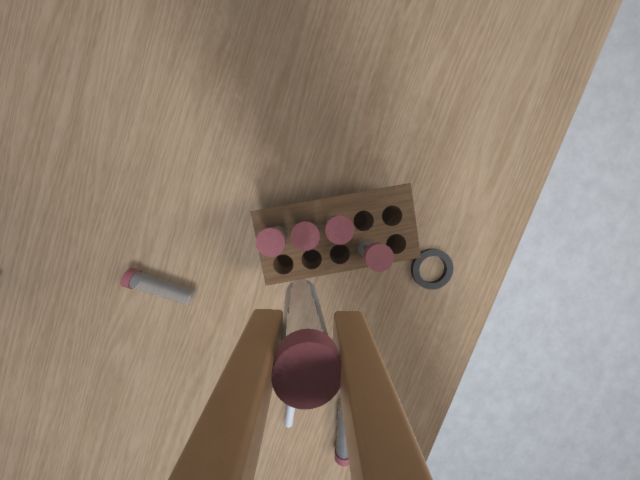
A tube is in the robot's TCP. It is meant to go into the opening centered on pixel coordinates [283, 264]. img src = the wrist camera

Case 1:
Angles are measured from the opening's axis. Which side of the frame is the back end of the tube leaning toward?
Right
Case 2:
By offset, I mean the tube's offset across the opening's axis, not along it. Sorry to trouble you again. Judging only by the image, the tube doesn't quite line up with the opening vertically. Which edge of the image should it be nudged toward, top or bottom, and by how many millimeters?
Bottom, 1.9 mm
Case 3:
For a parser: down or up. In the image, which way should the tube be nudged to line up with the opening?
down
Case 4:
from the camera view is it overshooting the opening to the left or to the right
to the right
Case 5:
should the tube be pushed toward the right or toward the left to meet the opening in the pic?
toward the left
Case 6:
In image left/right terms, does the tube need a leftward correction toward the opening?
Yes
